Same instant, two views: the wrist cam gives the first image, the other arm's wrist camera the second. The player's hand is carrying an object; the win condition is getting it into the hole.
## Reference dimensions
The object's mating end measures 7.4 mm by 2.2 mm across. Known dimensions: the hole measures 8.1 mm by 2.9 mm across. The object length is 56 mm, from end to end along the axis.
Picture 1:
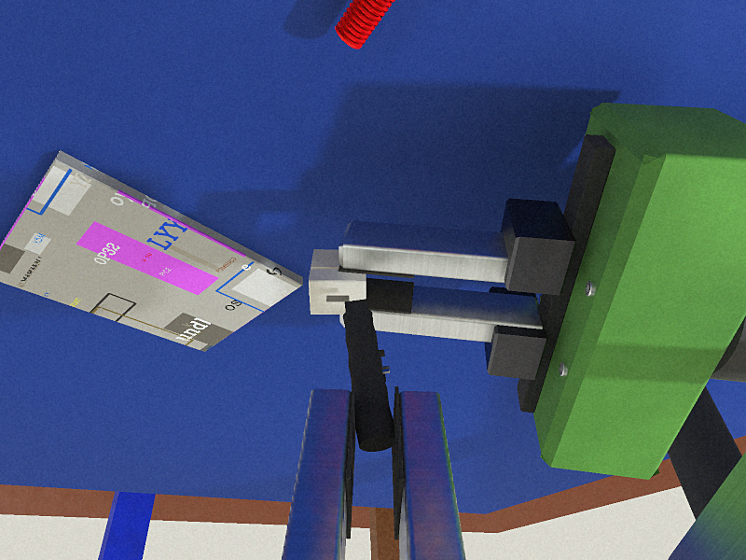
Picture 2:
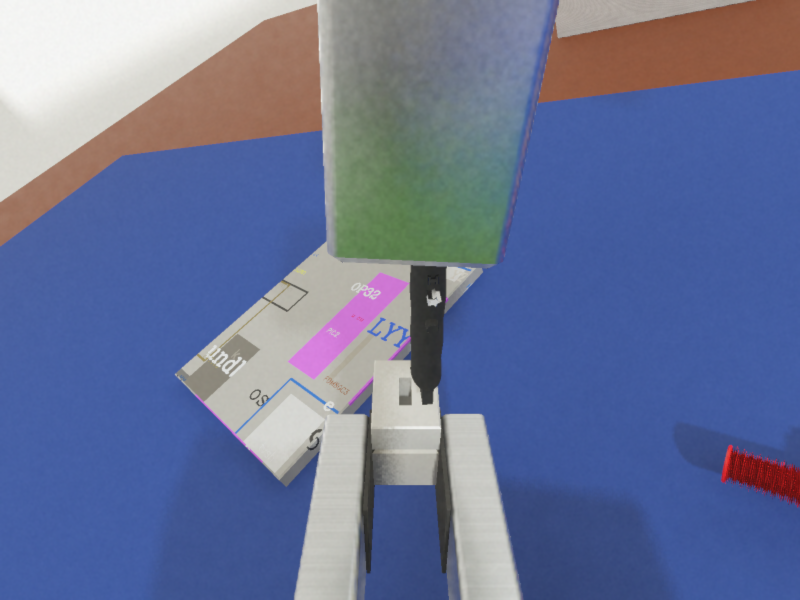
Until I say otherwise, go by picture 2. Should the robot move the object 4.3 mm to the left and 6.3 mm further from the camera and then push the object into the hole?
No. Swing the object's rear end 6° further from the camera, pivoting on its tip. Turn it 5° clockwise, as seen from its rear end. Then make that move, and guide it straight in.
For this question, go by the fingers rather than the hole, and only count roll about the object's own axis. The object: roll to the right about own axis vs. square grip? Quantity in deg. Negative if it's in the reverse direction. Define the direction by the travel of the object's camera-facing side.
5
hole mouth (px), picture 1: (337, 298)
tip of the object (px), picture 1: (355, 302)
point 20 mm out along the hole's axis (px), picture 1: (335, 334)
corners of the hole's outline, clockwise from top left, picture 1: (326, 295), (349, 295), (349, 301), (326, 301)
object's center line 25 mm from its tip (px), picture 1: (363, 353)
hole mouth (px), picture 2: (405, 391)
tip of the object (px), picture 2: (425, 390)
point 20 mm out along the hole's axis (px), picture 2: (406, 325)
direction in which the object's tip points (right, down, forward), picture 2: [0.02, 0.71, 0.71]
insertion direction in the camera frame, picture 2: [0.00, 0.77, 0.63]
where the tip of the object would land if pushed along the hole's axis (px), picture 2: (423, 414)
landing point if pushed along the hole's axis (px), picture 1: (355, 289)
